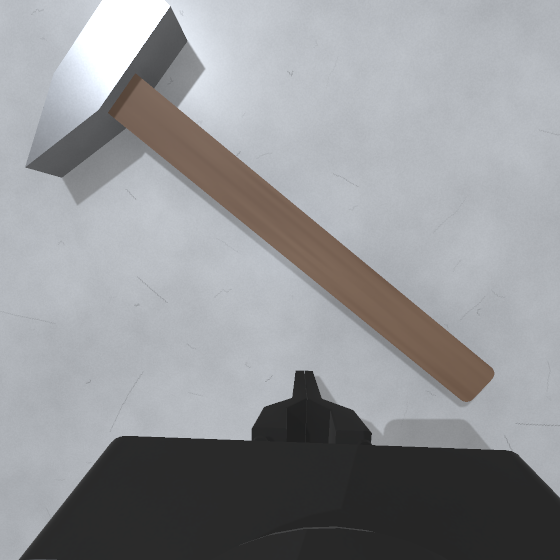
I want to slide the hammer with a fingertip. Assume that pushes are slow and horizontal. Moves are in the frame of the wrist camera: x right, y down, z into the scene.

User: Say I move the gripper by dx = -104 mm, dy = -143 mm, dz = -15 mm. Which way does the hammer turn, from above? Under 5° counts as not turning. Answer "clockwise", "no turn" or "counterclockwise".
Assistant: clockwise
